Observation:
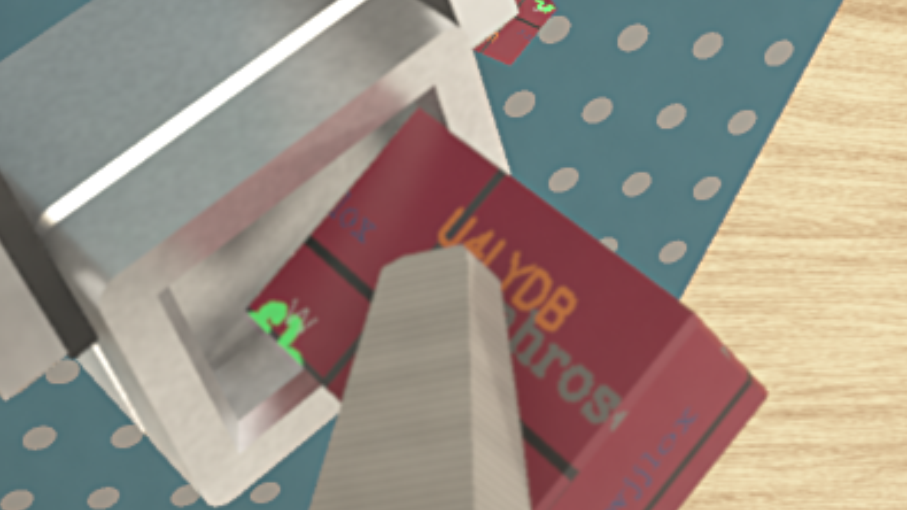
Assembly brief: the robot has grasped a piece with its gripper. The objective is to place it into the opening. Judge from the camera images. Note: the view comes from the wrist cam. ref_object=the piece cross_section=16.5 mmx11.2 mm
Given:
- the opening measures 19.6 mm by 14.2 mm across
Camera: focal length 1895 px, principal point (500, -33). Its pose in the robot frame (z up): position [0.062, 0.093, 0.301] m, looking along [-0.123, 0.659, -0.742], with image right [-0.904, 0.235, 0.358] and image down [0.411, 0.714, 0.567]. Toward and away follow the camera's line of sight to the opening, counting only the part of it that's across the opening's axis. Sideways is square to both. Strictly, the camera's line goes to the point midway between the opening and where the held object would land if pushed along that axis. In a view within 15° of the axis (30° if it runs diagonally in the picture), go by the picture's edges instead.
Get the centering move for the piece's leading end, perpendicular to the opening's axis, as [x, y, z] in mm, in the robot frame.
[2.8, 0.3, 1.0]
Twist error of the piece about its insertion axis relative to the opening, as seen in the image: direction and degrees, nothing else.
counterclockwise 18°
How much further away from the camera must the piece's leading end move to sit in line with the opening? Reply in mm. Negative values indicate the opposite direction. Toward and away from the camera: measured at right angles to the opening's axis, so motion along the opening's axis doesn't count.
-0.6
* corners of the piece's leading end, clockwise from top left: (413, 112), (488, 187), (335, 369), (249, 303)
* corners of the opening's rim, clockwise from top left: (178, 295), (425, 107), (473, 249), (248, 431)
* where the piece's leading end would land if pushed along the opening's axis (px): (369, 239)
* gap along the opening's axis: 0.5 mm
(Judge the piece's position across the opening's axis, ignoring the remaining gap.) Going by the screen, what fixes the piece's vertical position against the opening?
Bring it lower
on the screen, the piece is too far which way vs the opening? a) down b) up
b
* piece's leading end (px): (373, 243)
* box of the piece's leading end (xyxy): [249, 112, 488, 369]
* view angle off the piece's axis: 48°
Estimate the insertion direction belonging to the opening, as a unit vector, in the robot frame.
[0.33, 0.00, -0.94]
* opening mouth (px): (336, 270)
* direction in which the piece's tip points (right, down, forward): [-0.61, -0.38, 0.69]
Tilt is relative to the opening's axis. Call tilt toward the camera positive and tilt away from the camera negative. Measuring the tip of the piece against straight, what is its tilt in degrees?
-3°
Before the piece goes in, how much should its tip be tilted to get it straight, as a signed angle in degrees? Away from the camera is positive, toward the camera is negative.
-3°
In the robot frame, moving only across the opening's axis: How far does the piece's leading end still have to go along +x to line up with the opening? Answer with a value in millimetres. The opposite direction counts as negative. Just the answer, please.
2.8
